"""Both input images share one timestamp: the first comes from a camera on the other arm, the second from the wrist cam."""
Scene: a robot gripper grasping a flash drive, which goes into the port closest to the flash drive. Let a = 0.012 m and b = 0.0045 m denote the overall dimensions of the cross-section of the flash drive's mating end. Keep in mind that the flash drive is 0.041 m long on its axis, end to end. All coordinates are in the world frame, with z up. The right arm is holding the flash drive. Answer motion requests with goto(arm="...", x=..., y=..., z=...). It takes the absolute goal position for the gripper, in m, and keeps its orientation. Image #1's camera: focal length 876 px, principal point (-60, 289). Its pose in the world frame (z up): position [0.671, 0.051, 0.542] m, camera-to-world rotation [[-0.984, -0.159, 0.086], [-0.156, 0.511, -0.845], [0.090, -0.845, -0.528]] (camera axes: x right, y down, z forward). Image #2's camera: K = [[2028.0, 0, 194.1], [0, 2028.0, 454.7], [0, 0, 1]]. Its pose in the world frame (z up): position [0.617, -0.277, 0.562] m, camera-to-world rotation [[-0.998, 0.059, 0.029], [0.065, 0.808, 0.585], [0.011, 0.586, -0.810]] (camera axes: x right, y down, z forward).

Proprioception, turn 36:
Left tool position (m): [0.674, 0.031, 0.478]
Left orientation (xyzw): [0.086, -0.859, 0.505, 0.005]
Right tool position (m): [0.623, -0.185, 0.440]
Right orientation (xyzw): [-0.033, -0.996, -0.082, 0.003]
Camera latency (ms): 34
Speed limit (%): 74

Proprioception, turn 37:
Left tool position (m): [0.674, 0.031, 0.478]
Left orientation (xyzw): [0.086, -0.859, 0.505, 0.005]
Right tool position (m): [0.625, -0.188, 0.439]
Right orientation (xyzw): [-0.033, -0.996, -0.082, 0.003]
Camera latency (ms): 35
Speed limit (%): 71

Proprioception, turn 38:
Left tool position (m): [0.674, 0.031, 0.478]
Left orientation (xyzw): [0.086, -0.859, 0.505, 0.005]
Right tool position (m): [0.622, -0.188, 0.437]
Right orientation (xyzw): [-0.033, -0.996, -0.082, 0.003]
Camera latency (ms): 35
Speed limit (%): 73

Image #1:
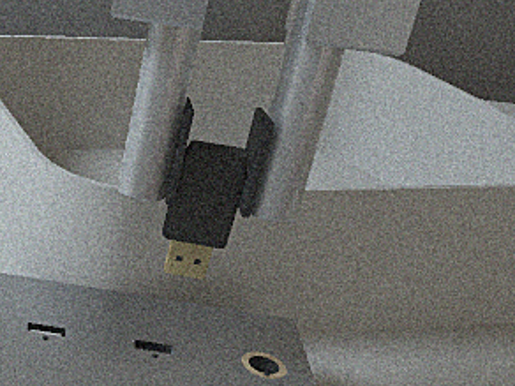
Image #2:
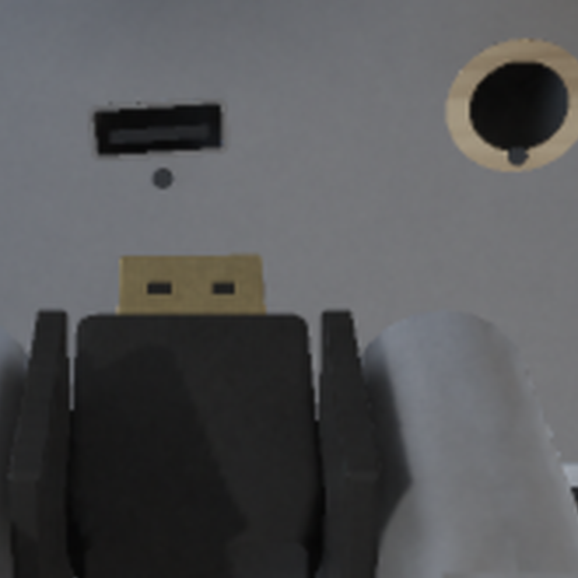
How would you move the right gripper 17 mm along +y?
goto(arm="right", x=0.622, y=-0.171, z=0.437)

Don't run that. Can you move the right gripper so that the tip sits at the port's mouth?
goto(arm="right", x=0.625, y=-0.188, z=0.409)
